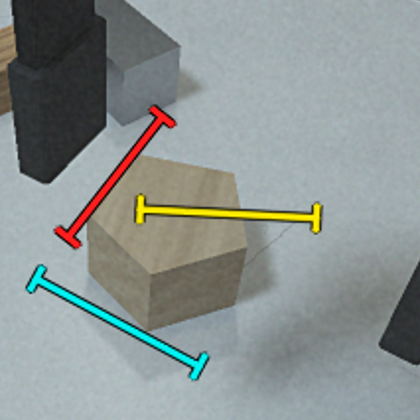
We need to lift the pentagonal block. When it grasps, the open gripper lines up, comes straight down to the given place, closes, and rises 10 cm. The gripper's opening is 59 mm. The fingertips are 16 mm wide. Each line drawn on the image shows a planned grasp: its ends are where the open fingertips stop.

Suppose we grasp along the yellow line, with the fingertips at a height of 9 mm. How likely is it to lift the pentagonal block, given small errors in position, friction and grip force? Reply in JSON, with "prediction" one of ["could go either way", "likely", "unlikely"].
{"prediction": "unlikely"}
